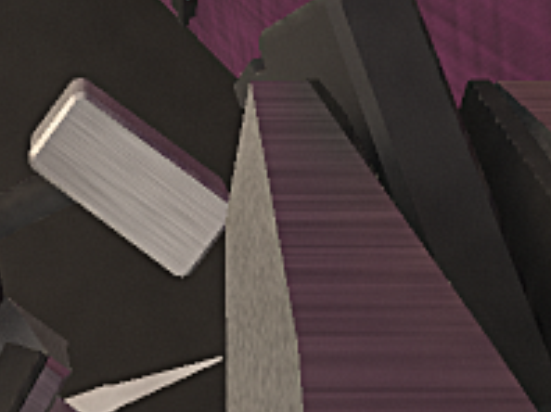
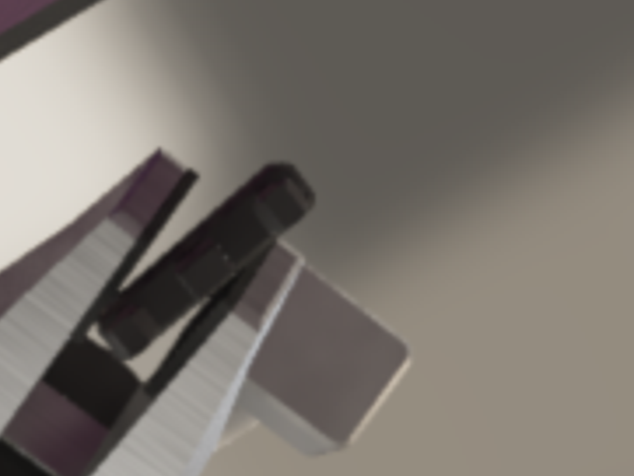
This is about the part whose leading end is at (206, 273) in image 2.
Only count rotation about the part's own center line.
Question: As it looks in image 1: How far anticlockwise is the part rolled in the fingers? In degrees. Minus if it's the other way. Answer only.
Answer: +14
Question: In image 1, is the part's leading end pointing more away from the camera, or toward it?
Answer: away
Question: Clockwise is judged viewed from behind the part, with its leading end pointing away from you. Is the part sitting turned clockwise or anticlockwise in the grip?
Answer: anticlockwise
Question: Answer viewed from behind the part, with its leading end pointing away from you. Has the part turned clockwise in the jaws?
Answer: no
